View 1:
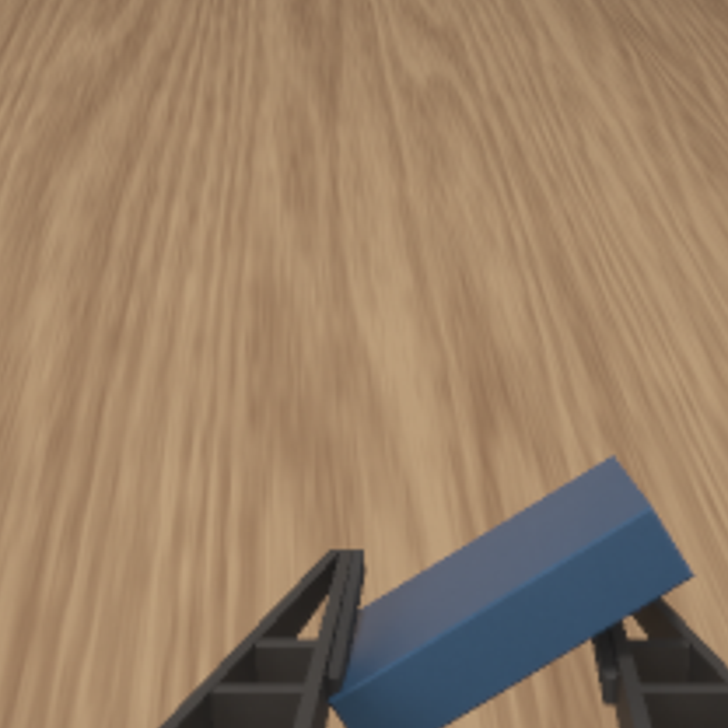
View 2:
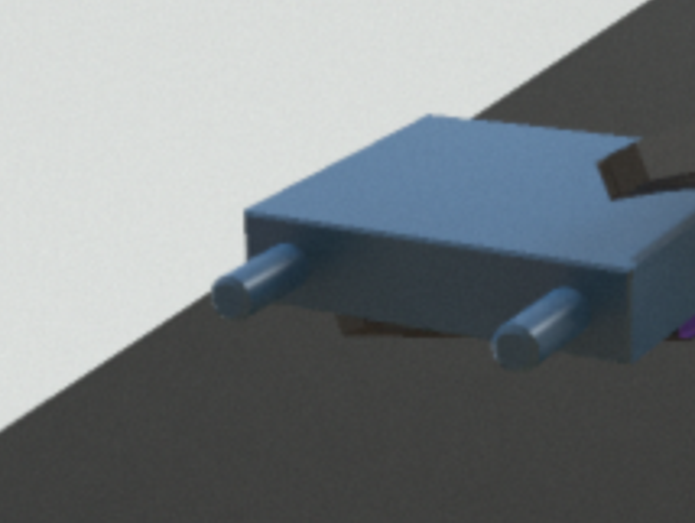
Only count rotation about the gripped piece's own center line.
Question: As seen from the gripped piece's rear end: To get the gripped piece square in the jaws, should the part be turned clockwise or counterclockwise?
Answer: Clockwise

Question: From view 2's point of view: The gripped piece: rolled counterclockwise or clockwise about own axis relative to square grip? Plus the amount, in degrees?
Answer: Clockwise, 32°

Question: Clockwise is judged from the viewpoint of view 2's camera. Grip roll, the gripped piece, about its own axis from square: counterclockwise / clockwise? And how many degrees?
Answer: Clockwise, 32°

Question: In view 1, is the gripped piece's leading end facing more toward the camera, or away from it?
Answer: Away

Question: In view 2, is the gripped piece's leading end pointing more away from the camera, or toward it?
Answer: Toward

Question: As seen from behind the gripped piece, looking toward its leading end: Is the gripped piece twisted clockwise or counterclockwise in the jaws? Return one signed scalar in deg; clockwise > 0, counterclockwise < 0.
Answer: -32
